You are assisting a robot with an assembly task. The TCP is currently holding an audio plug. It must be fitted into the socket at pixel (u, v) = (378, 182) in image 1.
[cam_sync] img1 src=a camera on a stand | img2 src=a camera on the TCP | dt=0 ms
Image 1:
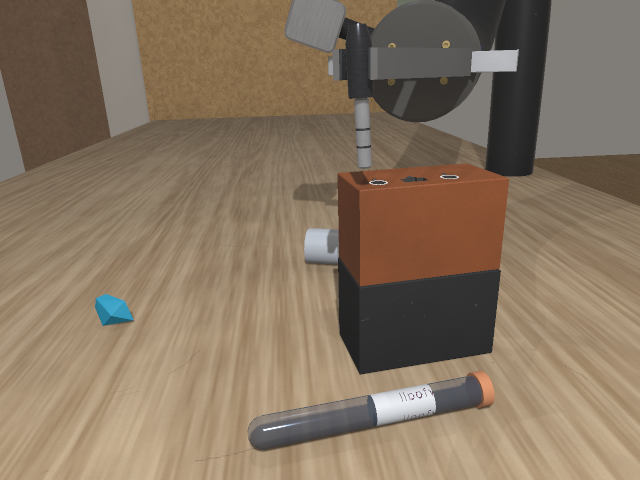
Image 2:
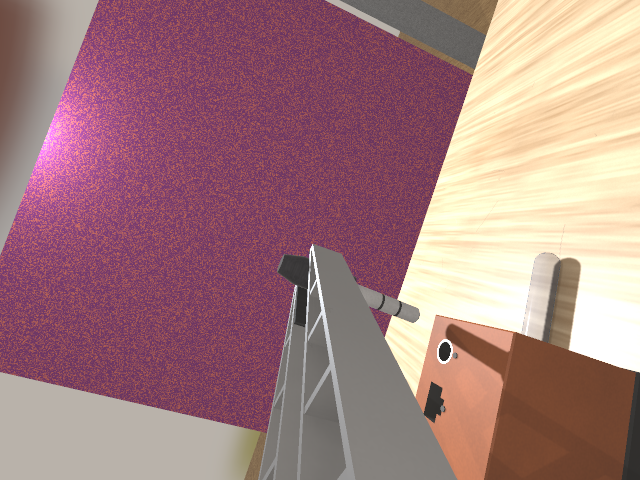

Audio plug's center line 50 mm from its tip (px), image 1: x=358, y=46

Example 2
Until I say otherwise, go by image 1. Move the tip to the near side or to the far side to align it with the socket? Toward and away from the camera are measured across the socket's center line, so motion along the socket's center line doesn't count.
Far side
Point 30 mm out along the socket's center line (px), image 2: x=372, y=328
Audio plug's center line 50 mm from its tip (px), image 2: x=301, y=271
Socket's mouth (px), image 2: x=444, y=351

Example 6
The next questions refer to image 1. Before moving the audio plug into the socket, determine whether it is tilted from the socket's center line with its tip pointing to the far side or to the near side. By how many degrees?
Near side, 0.4°
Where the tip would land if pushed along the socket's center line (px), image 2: x=436, y=322

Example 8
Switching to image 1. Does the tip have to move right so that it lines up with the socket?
Yes

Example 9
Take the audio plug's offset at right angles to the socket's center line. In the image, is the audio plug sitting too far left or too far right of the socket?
Left
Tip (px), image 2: x=416, y=316
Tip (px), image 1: x=364, y=167
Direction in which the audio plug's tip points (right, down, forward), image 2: [0.91, 0.38, 0.20]
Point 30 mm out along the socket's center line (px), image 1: x=379, y=117
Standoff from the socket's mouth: 9.4 mm
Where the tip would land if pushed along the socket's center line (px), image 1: x=364, y=188

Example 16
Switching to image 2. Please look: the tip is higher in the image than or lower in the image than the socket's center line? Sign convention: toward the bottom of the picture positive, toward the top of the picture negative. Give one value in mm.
-9.5

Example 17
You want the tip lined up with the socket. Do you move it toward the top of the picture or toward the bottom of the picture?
Down
